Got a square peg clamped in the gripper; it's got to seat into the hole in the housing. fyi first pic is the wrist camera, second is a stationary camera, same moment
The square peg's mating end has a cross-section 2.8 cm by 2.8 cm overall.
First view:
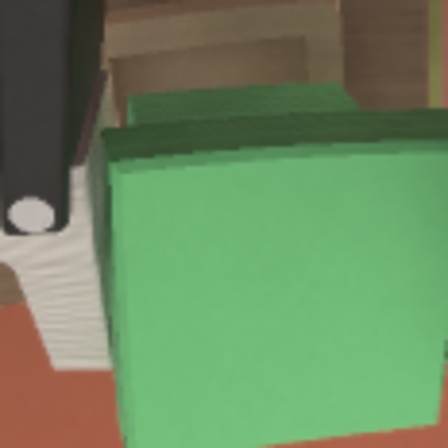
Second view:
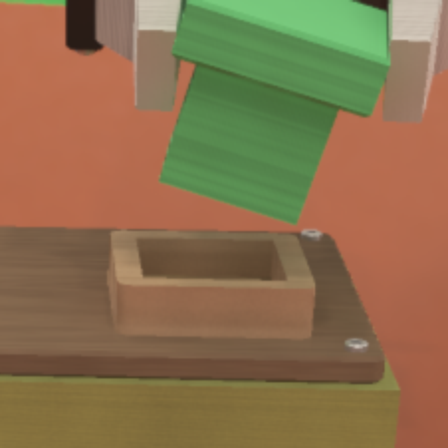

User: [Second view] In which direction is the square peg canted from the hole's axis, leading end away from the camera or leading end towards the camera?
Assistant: Away
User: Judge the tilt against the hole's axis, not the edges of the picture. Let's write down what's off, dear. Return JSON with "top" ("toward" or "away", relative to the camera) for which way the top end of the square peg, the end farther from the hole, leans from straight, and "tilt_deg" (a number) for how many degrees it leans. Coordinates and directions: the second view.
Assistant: {"top": "toward", "tilt_deg": 3}
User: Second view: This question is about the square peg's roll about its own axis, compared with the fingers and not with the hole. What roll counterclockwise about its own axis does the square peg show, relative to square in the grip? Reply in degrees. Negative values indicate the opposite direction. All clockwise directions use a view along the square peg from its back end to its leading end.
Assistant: 0
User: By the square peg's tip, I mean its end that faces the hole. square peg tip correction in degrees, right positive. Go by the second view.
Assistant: 15
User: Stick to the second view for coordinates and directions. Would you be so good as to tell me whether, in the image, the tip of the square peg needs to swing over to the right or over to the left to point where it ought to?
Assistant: It needs to swing 15° over to the right.
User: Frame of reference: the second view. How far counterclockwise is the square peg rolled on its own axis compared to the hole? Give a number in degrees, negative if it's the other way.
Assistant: -7
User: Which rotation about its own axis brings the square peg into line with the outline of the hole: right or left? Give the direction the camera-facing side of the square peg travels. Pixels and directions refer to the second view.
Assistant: Right
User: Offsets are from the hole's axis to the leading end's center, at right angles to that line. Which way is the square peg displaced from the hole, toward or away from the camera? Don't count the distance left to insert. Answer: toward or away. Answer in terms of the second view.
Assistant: toward
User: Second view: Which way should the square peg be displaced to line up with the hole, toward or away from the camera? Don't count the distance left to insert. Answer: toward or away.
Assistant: away
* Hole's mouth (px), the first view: [216, 133]
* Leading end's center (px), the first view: [230, 180]
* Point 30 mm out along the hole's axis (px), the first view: [197, 210]
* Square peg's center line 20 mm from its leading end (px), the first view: [262, 243]
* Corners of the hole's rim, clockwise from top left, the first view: [108, 58], [305, 35], [318, 208], [136, 227]
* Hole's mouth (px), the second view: [209, 258]
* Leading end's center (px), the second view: [231, 182]
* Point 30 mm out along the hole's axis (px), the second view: [219, 111]
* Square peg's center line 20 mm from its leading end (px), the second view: [264, 87]
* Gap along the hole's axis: 16 mm
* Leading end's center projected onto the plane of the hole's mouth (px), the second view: [225, 261]
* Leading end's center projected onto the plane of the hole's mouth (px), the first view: [237, 141]
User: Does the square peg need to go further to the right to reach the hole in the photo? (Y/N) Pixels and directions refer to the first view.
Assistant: N
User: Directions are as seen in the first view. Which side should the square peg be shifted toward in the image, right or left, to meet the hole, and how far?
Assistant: Left, 3 mm
